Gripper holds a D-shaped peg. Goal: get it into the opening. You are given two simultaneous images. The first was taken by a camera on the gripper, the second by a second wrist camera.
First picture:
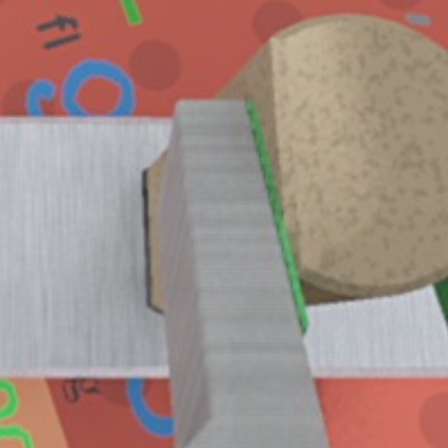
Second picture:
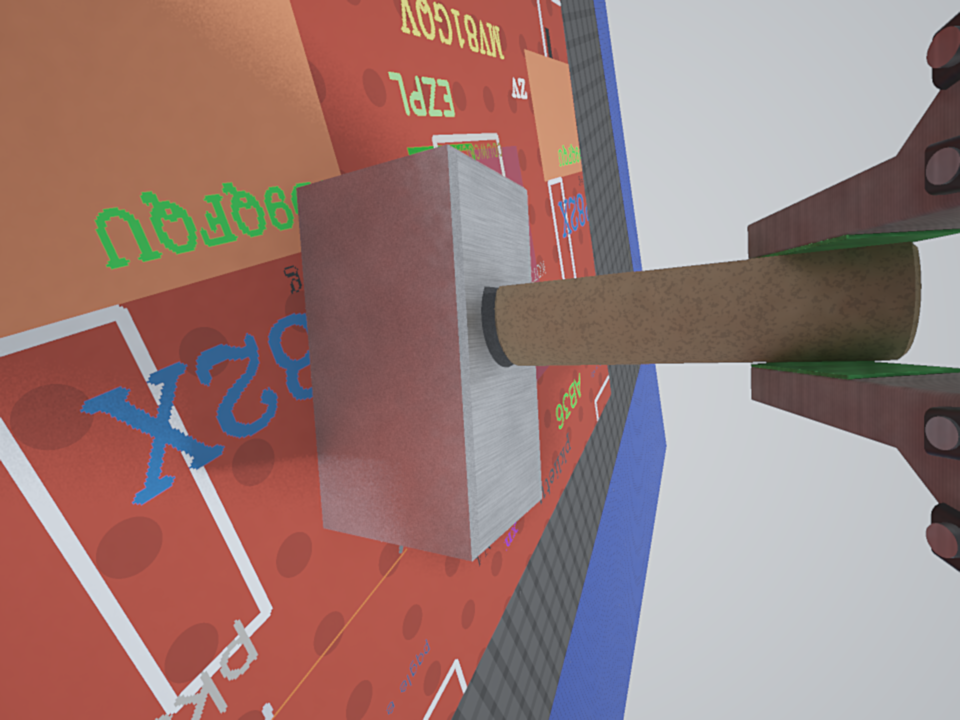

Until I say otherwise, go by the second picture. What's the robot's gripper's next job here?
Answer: It's lined up and straight, so slide it straight in.
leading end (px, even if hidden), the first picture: (195, 235)
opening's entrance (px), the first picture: (191, 237)
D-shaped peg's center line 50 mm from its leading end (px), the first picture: (263, 200)
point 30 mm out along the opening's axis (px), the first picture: (227, 219)
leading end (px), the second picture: (516, 316)
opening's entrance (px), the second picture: (505, 317)
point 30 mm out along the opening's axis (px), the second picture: (600, 311)
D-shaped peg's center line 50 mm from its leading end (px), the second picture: (691, 304)
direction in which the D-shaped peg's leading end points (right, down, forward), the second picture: [-0.87, 0.02, 0.49]
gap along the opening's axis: 4 mm
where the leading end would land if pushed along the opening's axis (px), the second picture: (505, 317)
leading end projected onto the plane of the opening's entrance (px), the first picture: (191, 237)
